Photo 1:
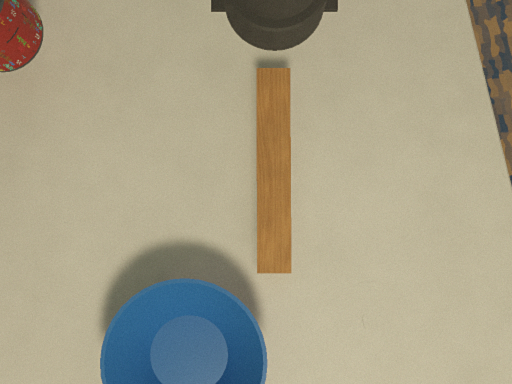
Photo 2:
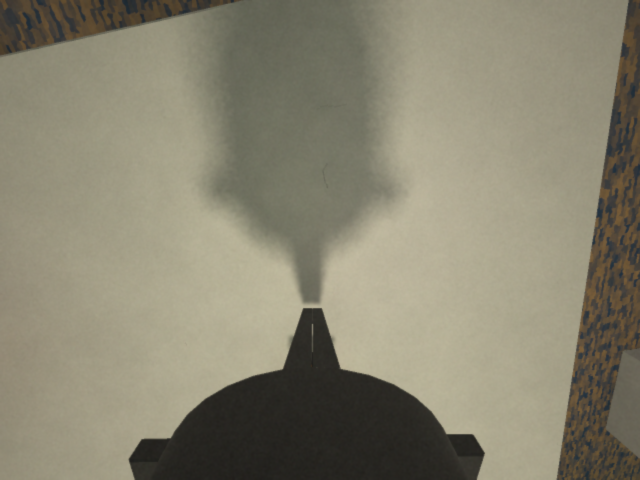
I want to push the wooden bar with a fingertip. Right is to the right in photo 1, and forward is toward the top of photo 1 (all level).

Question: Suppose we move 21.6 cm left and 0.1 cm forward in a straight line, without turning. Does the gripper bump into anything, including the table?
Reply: Yes
